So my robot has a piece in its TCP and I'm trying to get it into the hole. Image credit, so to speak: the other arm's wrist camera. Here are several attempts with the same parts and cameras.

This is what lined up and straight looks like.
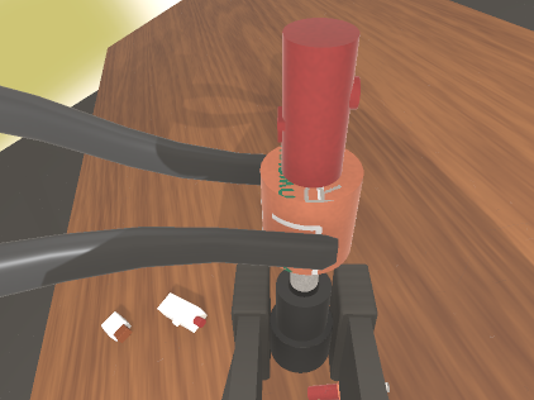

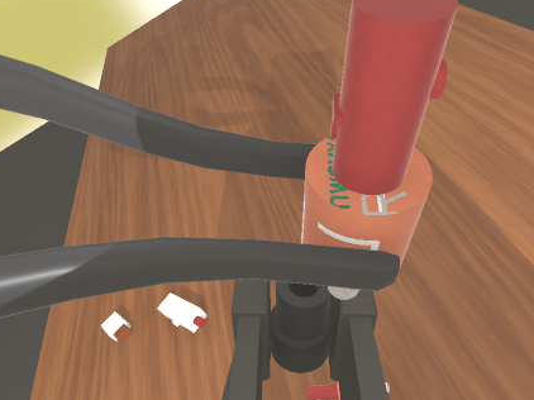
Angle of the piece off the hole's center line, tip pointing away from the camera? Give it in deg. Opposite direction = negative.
5

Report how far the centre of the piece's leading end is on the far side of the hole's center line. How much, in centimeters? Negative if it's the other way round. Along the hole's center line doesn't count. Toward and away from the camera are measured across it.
-0.59

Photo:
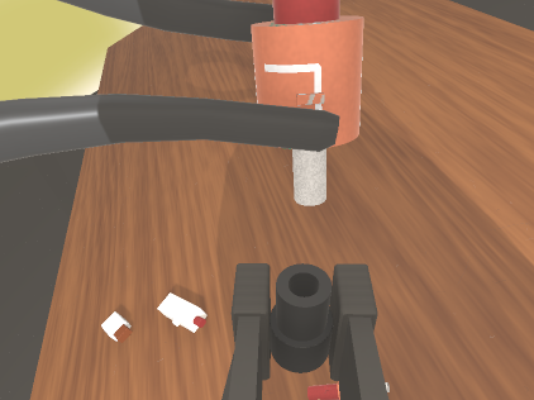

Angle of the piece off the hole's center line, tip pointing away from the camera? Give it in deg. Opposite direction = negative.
-16

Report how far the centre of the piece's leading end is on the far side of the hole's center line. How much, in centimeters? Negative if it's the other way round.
0.33

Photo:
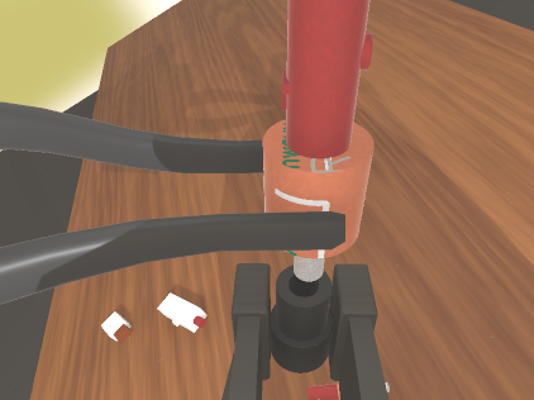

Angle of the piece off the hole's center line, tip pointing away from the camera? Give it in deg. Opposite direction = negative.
-2

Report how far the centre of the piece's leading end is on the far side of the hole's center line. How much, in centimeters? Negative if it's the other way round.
-0.19

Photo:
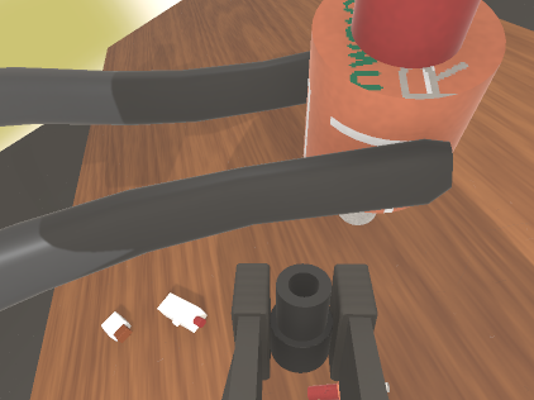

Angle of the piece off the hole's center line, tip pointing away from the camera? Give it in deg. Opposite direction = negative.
16

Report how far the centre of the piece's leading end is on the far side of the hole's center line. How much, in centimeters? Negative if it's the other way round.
-0.78

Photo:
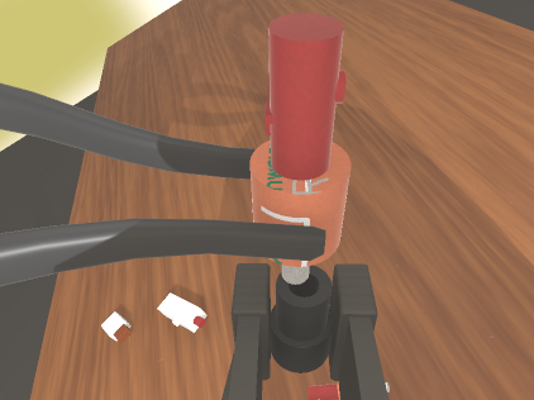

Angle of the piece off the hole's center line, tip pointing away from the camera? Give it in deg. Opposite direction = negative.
0

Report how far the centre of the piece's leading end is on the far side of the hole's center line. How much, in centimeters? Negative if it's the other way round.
0.17

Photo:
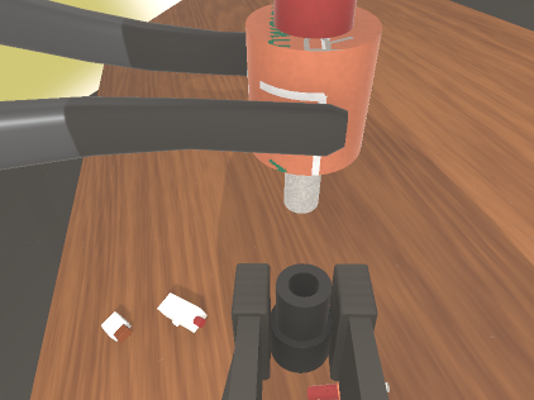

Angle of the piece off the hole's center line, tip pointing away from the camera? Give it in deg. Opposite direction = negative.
0

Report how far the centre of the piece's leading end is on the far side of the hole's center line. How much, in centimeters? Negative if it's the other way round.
-0.07

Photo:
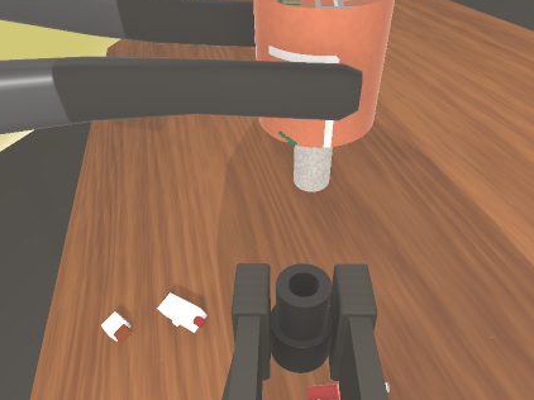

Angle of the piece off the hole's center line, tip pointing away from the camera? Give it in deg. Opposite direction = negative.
0

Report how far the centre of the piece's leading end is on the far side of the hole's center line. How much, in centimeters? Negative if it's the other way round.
0.00
